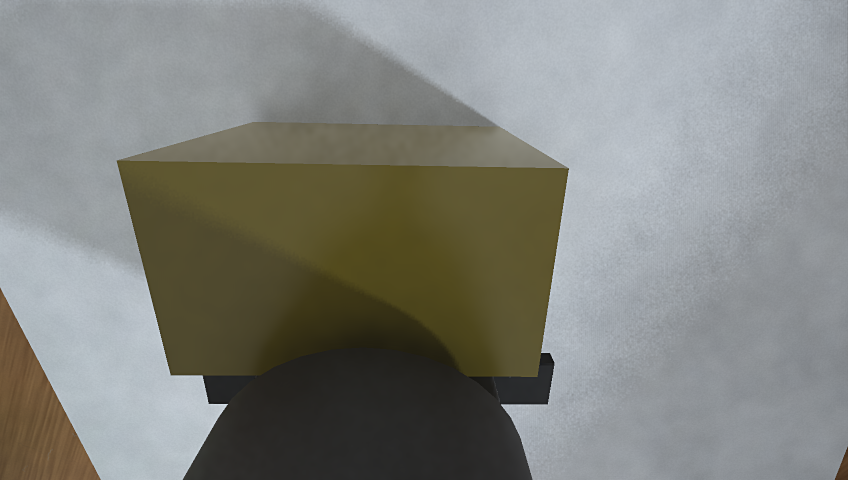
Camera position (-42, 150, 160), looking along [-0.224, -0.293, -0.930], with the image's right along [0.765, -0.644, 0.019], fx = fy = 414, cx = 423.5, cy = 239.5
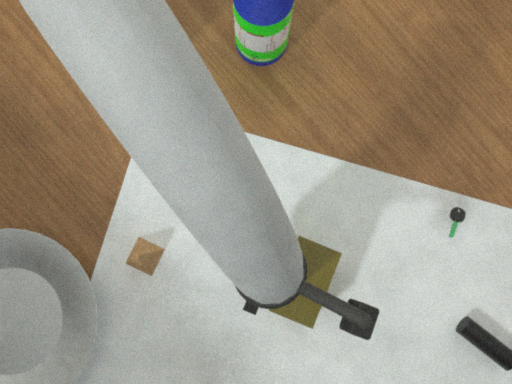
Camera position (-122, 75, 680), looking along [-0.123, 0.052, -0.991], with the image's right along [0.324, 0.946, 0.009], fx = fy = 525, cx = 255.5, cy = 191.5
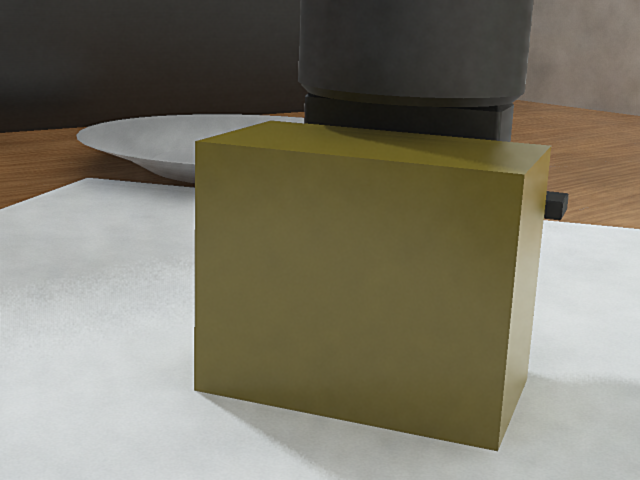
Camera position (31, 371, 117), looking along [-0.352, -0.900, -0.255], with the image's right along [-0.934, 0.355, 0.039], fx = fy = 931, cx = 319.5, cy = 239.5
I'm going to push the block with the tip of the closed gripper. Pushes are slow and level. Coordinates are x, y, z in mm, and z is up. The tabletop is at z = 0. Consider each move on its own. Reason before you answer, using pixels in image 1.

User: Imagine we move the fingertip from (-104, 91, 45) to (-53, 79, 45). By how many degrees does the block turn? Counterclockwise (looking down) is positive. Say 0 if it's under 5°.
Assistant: Center of mass: (368, 225)
Path: (391, 350) to (536, 287)
Looking along the push, its line passes 40 mm right of the center of mass.
Pushing on the right turns it counterclockwise.
Answer: 13

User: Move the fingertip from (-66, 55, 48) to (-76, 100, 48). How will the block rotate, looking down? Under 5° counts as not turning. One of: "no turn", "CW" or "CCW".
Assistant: Center of mass: (368, 225)
Path: (549, 362) to (439, 288)
The line of the push goes through the center of mass.
The fingertip meets that side 54° from head-on, so it slides along it, and the force ends up right of the center of mass.
That turns it counterclockwise.
Answer: CCW
